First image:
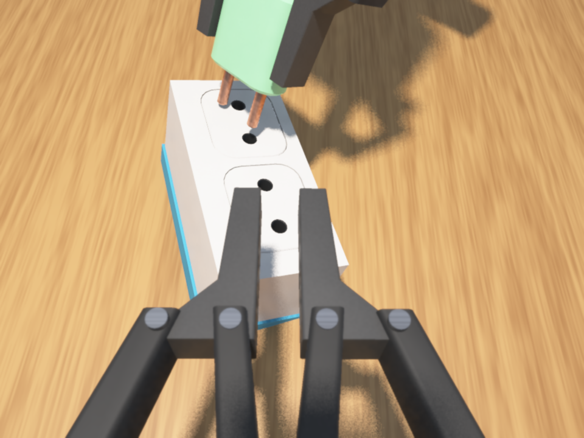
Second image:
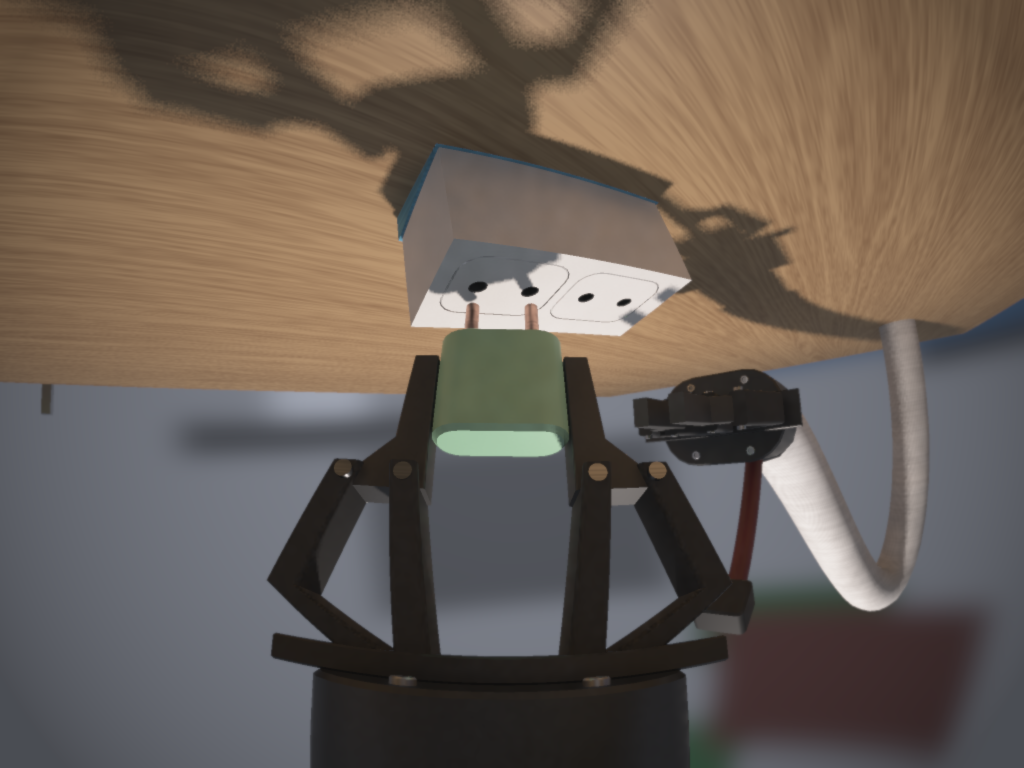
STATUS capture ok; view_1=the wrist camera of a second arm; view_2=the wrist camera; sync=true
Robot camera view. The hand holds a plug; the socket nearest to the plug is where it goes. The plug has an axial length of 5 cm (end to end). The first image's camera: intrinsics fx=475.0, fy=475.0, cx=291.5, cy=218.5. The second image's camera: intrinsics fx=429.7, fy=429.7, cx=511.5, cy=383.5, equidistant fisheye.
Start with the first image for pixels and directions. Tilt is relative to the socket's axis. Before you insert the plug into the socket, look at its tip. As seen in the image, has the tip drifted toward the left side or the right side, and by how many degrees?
The left side, 2.0 degrees

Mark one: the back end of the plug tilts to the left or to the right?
right

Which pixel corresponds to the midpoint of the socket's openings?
(243, 121)

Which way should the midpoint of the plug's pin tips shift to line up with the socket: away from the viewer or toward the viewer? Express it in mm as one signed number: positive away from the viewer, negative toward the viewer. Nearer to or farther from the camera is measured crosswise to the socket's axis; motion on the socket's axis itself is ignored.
+1.5

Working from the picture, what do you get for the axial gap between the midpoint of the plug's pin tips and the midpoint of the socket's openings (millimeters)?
4.1 mm

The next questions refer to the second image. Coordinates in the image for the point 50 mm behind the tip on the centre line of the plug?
(500, 442)

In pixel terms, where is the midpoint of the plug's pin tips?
(501, 306)

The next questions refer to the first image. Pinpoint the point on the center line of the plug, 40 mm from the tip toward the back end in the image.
(264, 14)

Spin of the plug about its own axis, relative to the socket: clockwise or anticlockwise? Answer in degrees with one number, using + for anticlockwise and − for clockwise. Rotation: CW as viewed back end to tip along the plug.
+22.6

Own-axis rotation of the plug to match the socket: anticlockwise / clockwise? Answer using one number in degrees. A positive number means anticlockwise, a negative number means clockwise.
-22.6

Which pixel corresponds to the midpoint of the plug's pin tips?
(236, 114)

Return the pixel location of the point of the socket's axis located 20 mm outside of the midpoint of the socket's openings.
(253, 84)

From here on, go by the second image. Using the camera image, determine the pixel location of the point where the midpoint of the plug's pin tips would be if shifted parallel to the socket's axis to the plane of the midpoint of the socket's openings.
(499, 296)

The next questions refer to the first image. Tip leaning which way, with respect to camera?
Toward the camera.

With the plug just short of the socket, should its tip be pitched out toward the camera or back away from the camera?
Back away from the camera

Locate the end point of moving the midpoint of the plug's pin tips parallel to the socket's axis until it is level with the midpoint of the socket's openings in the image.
(234, 121)

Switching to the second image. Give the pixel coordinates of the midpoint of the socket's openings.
(504, 289)

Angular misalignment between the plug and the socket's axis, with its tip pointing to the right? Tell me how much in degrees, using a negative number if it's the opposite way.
+9.1

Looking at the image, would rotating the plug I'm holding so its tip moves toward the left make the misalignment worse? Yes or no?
No

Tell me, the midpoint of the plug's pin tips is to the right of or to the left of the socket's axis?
Left

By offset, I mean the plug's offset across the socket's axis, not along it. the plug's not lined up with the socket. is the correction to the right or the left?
to the right
